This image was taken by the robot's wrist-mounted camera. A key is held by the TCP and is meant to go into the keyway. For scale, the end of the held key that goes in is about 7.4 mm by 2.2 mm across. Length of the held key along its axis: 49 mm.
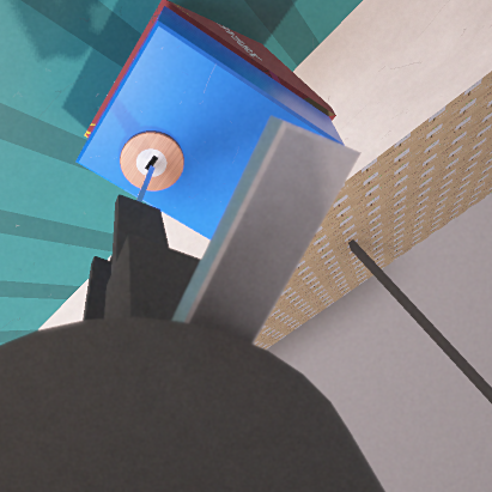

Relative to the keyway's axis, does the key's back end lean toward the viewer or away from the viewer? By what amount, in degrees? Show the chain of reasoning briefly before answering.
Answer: If it were straight, the key would be seen about 27° from end-on
It's seen about 43° from end-on
Its back end leans 43 - 27 = 16° away from the viewer, so its leading end points toward the viewer
Answer: Away, 16°
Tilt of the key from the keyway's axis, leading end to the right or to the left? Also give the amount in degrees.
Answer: Right, 6°
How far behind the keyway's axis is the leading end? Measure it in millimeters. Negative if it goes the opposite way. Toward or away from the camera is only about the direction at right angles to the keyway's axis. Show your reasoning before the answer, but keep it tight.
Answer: Leading end at (152, 167), keyway at (151, 163)
Gap along the axis ≈ 3.8 mm
Pushed straight in, it lands at (152, 163)
Its miss has a component of 0.5 px away from the viewer
Scale that way ≈ 2.07 px/mm
Offset = 0.5 / 2.07 = 0.2 mm
Answer: 0.2
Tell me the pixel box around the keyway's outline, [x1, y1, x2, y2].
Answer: [144, 154, 158, 171]
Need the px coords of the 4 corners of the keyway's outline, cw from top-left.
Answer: (153, 154), (158, 157), (149, 171), (144, 168)
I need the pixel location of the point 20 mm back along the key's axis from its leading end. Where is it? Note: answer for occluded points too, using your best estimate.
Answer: (139, 199)
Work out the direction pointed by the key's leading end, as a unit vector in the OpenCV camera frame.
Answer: [0.29, -0.73, 0.61]
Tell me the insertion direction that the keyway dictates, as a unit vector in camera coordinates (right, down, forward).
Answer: [0.15, -0.56, 0.81]
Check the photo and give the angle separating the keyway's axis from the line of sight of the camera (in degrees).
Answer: 26°
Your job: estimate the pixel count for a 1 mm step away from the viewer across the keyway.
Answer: 2.1
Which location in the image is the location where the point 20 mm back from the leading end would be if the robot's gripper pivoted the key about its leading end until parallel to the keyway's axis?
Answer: (147, 190)
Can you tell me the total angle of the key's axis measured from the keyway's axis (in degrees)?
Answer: 17°
